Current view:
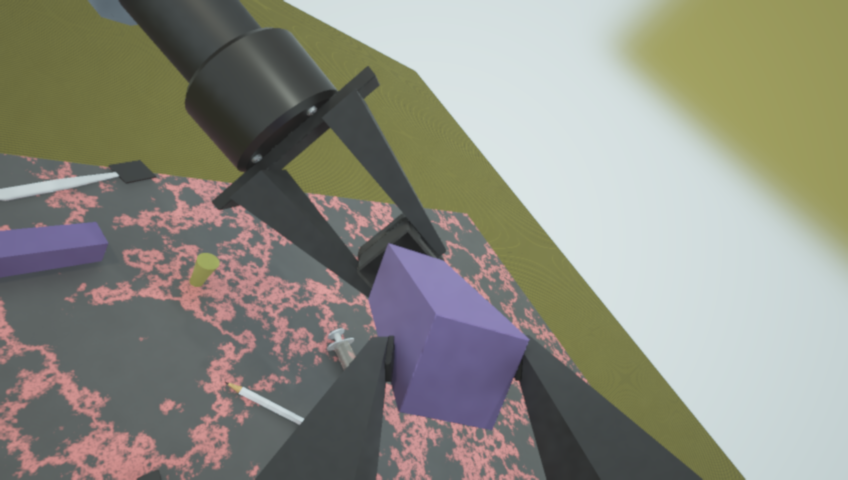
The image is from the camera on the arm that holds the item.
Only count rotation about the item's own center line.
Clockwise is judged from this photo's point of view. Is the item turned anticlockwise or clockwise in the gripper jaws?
clockwise

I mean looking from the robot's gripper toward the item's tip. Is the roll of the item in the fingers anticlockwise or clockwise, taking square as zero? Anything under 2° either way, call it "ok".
clockwise

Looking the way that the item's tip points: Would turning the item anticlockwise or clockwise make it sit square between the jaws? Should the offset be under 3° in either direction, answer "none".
anticlockwise
